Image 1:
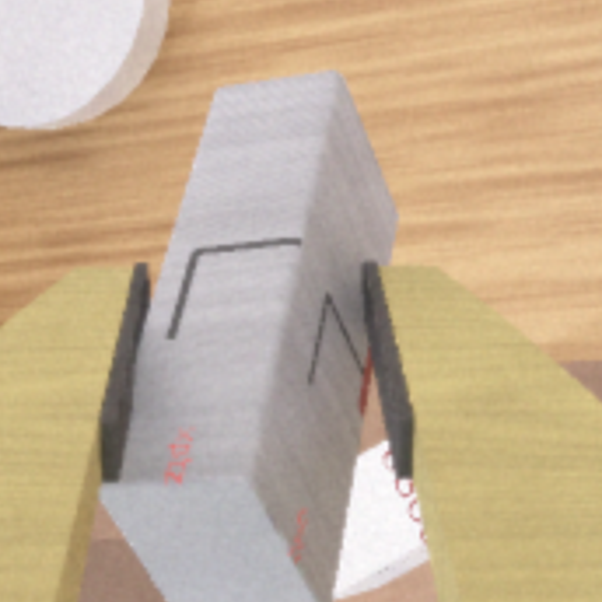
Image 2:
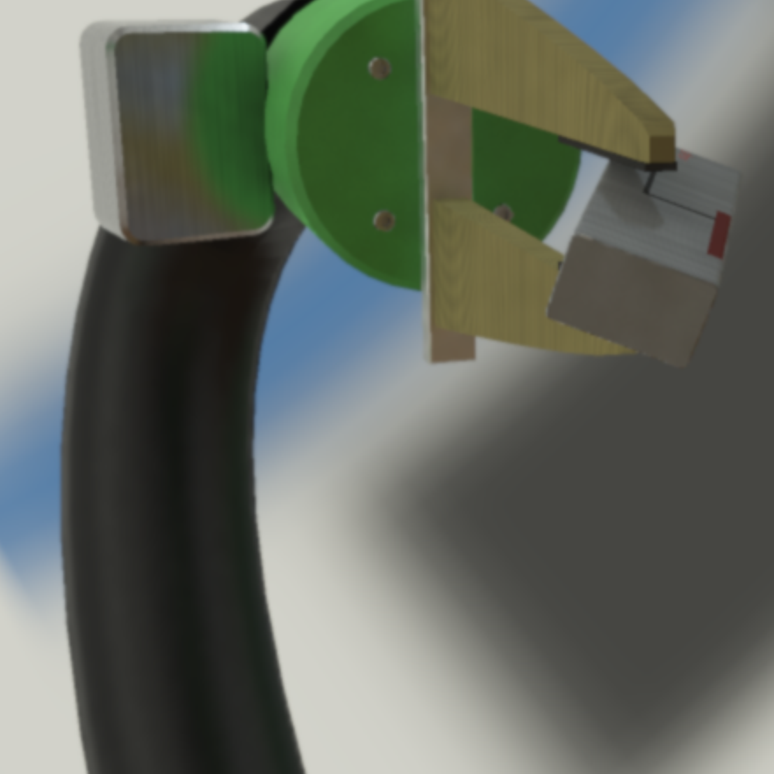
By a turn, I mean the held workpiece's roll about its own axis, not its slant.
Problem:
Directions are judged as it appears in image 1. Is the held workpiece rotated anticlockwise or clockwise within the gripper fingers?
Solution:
anticlockwise
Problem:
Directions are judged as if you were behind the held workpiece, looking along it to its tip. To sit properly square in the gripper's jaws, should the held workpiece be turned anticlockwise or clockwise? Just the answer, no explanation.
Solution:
clockwise
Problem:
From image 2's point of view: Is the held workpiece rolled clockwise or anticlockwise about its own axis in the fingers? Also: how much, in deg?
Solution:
clockwise, 19.4°
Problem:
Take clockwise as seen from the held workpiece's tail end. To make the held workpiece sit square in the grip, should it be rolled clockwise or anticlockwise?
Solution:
clockwise
